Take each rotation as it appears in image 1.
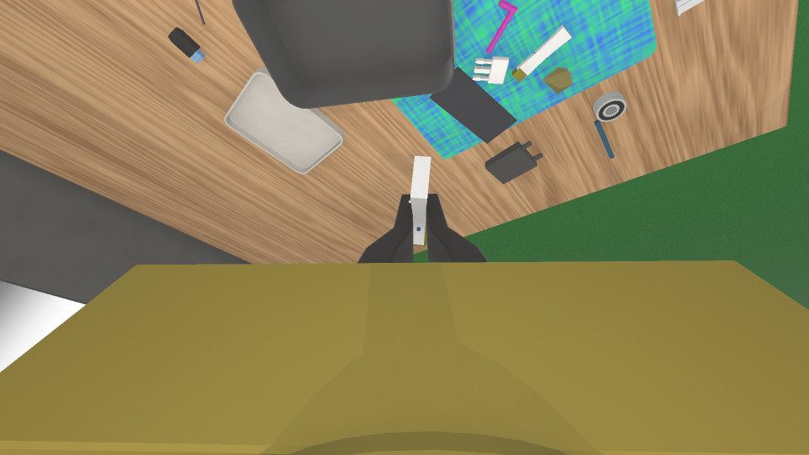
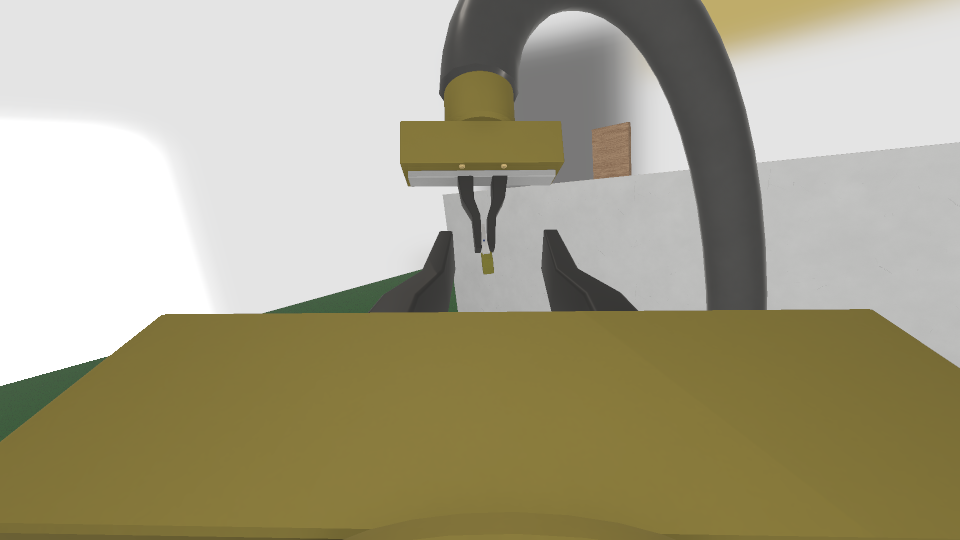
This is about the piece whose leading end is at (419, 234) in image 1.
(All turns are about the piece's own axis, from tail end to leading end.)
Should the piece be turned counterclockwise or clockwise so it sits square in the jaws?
Counterclockwise
